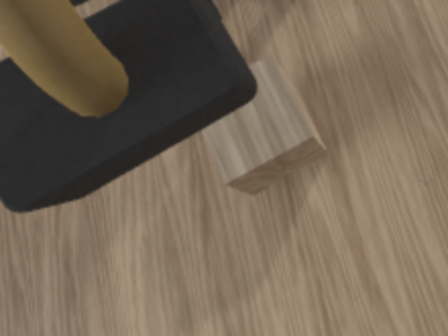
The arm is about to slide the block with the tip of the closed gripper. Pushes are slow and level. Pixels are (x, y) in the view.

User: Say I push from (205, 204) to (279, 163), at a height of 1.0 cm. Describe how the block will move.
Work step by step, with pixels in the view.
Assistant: In the view, it goes mostly right.
The center of mass is at (262, 127). Projected to the push's height, it's at (267, 131).
The push's line passes below the center of mass.
Pushing right, below the center of mass, turns it counterclockwise.
Answer: It slides, and turns counterclockwise by about 35° (seen from above).
